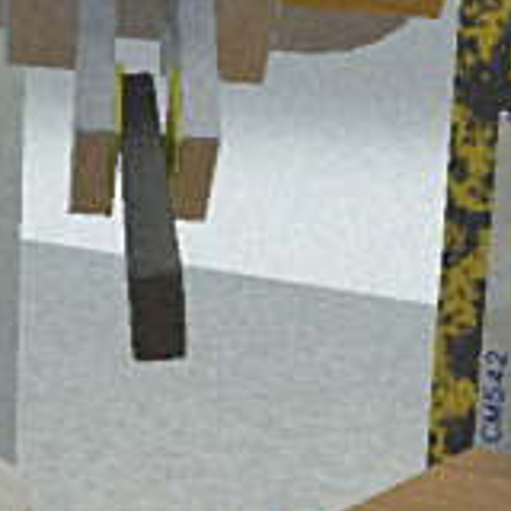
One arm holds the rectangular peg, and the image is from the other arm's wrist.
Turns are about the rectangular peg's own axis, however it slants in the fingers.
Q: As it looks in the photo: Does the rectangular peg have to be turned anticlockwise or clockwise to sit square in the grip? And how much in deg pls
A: clockwise, 8°
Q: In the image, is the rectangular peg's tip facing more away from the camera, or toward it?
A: toward
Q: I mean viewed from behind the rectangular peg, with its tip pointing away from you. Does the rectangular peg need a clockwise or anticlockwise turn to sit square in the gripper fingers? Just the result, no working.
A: anticlockwise
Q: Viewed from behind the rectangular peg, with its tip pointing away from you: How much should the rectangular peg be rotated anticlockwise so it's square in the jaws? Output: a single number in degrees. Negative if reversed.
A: 8
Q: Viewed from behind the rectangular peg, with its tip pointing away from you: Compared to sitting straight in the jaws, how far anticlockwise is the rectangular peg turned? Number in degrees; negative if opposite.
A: -8
